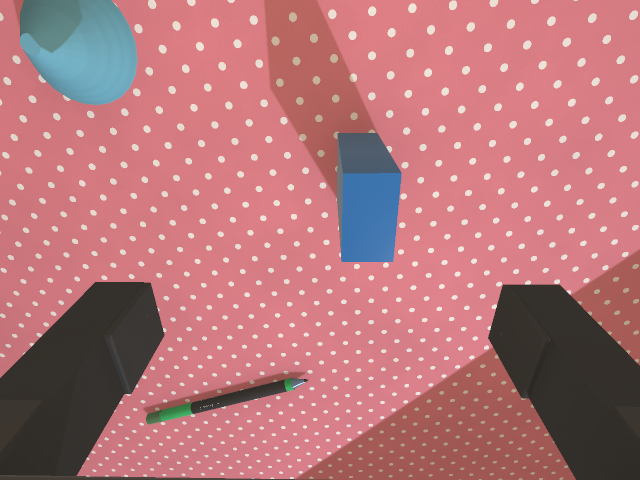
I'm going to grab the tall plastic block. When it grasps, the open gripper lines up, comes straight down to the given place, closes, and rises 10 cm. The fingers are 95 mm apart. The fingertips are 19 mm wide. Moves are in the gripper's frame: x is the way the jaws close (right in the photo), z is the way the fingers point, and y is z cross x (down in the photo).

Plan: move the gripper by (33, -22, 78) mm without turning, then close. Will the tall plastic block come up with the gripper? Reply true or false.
true

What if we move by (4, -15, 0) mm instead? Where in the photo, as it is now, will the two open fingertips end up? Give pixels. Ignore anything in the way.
(161, 264) and (522, 265)

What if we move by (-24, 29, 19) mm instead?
(132, 339) and (390, 342)

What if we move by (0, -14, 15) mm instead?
(169, 241) and (483, 243)

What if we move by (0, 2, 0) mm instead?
(159, 313) and (493, 316)

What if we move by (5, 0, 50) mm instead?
(220, 231) and (455, 232)

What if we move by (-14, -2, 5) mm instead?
(118, 293) and (442, 295)
